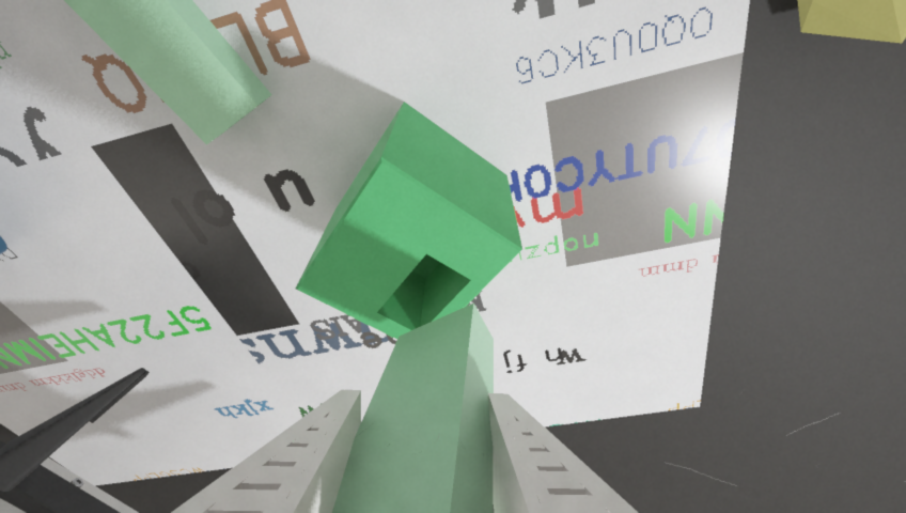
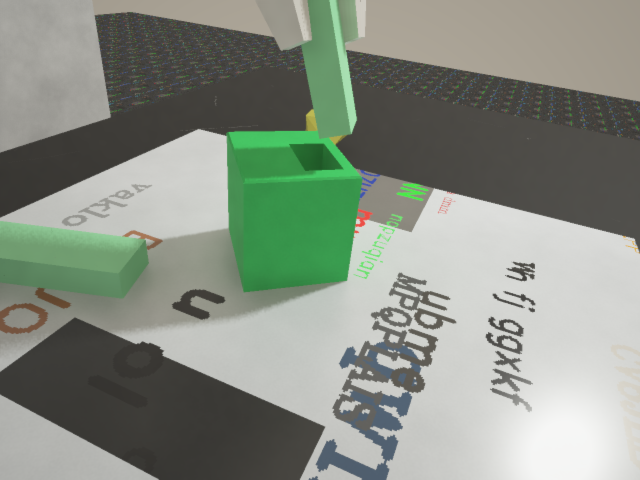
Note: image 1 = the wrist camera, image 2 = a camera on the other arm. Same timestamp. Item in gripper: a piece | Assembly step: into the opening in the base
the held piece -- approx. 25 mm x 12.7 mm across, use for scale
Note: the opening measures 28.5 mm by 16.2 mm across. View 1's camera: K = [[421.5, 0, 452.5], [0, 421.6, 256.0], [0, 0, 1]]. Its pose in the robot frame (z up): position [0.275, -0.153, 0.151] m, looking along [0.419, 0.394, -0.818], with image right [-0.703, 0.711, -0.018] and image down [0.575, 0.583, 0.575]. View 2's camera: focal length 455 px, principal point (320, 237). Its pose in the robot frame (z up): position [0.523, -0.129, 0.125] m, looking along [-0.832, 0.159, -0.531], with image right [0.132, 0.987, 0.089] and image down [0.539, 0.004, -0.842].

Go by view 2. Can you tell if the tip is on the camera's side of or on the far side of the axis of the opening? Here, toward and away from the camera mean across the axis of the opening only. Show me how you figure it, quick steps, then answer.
View 2: tip at (338, 128), opening at (315, 156)
View 1: tip at (445, 337), opening at (422, 296)
Let g be the gap along the axis, d the offset away from view 2's camera, and s the offset to the right in view 2
s ≈ 8.8 mm
In view 2 it looks 12.0 mm out along the axis: 0.93 g + 0.38 d - 0.01 s = 12.0
In view 1 it looks 11.1 mm out along the axis: 0.65 g - 0.51 d + 0.56 s = 11.1
Solving: g = 11.8 mm, d = 2.9 mm
Answer: Far side
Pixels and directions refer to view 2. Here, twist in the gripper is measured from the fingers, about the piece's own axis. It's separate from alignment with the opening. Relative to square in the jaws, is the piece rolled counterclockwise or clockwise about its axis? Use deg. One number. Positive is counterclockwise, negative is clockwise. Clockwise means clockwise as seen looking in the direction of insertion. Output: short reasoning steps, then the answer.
Across its tip, its midline runs from (324, 131) to (354, 126)
Square in the fingers, that would run from (327, 128) to (351, 128)
So it's rolled about 31° counterclockwise
Answer: 31
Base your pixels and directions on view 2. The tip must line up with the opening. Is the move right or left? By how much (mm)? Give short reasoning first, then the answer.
Tip at (338, 128), opening at (315, 156)
Gap along the axis ≈ 11.8 mm
Pushed straight in, it lands at (335, 155)
Its miss has a component of 20.6 px right
Scale that way ≈ 2.35 px/mm
Offset = 20.6 / 2.35 = 8.8 mm
Answer: Left, 8.8 mm
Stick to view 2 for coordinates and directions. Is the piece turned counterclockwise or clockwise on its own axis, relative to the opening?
Clockwise
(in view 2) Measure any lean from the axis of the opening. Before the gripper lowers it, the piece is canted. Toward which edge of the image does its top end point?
Left
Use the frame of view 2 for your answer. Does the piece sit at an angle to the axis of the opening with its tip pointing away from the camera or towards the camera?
Towards
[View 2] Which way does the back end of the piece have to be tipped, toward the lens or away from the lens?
Toward the lens
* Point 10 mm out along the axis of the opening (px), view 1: (420, 319)
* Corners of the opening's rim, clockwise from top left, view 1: (426, 253), (471, 280), (419, 334), (376, 312)
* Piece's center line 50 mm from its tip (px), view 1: (415, 473)
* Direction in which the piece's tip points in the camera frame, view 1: [0.09, -0.31, 0.95]
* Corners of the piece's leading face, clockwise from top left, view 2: (328, 124), (356, 119), (351, 134), (319, 138)
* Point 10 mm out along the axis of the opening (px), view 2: (317, 133)
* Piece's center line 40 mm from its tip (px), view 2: (320, 24)
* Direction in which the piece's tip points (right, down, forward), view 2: [0.19, 0.89, 0.42]
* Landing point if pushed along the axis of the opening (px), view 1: (446, 310)
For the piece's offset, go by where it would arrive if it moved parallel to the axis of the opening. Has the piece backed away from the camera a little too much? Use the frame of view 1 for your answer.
Yes
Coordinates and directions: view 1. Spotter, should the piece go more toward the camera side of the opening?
Yes
